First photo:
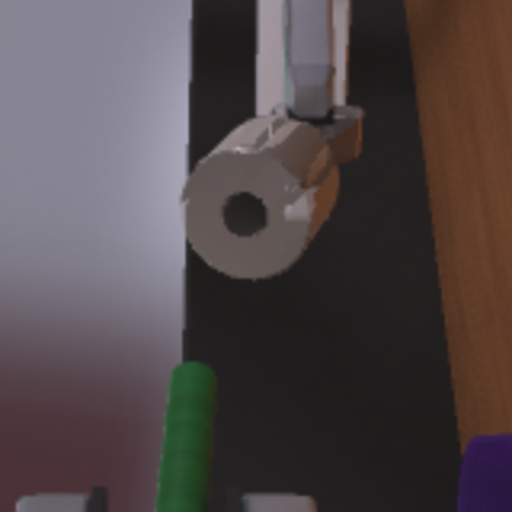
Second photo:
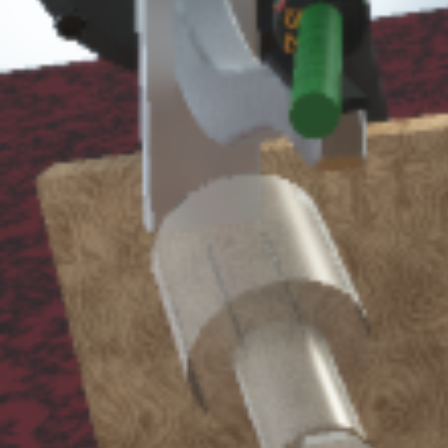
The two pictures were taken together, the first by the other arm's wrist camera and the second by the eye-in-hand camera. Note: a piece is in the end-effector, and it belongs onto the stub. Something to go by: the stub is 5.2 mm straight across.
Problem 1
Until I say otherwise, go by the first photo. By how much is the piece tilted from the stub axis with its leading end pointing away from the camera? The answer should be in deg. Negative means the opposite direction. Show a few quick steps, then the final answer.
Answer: Leading end at (244, 214)
30 mm back along its center line: (299, 150)
If it were straight, that would be at (252, 89)
The difference has a component of 50.0 px further from the camera
At about 6.35 px/mm, that's 50.0 / 6.35 = 7.9 mm
Its tail end leans asin(7.9 / 30) = 15° that way, so its leading end points nearer to the camera
So: -15

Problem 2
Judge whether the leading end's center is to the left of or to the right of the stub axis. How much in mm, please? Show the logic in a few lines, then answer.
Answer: Leading end at (244, 214), stub at (193, 380)
Gap along the axis ≈ 22.2 mm
Pushed straight on, it lands at (238, 334)
Its miss has a component of 41.1 px to the right
Scale that way ≈ 9.42 px/mm
Offset = 41.1 / 9.42 = 4.4 mm
So: 4.4 mm right

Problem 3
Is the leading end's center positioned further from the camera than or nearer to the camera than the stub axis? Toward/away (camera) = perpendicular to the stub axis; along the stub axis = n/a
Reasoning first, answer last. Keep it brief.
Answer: The first photo: leading end at (244, 214), stub at (193, 380)
The second photo: leading end at (238, 245), stub at (314, 115)
Let g be the gap along the axis, d the offset away from the first photo's camera, and s the offset to the right in the first photo
s ≈ 4.4 mm
In the first photo it looks 19.7 mm out along the axis: 0.65 g - 0.76 d + 0.02 s = 19.7
In the second photo it looks -6.1 mm across the axis (right is positive): 0.99 d + 0.14 s = -6.1
Solving: g = 22.2 mm, d = -6.8 mm
So: nearer

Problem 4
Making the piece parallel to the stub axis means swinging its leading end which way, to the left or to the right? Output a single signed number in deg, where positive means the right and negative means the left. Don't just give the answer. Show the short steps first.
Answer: Leading end at (244, 214)
30 mm back along its center line: (299, 150)
If it were straight, that would be at (252, 89)
The difference has a component of 52.2 px to the right
At about 7.4 px/mm, that's 52.2 / 7.4 = 7.1 mm
Its tail end leans asin(7.1 / 30) = 14° that way, so its leading end points to the left
So: 14
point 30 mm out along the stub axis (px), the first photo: (208, 221)
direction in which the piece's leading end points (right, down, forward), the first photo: [-0.30, 0.22, -0.93]
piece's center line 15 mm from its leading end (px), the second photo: (276, 346)
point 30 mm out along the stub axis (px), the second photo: (305, 230)
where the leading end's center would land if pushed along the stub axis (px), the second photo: (251, 159)

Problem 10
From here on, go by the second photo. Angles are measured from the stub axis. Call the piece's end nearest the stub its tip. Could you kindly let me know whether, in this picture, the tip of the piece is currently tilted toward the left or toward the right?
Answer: The tip is tilted toward the left.

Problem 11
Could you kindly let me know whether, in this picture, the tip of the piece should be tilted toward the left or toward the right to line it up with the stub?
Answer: The tip should be tilted toward the right.
